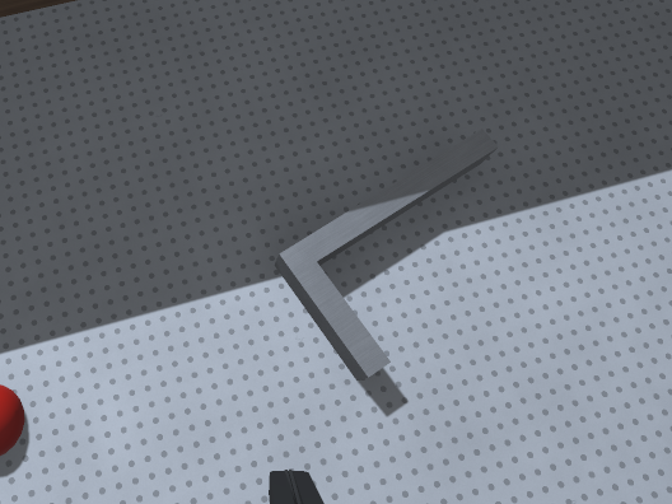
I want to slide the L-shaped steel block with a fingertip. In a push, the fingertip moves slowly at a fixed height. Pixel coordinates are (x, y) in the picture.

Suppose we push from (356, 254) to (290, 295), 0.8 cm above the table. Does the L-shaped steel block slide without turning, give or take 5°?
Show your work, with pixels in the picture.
In the picture, it goes mostly left.
The center of mass is at (371, 239).
The push's line passes through the center of mass.
Pushing left, through the center of mass, slides it with almost no turn.
Answer: Yes.
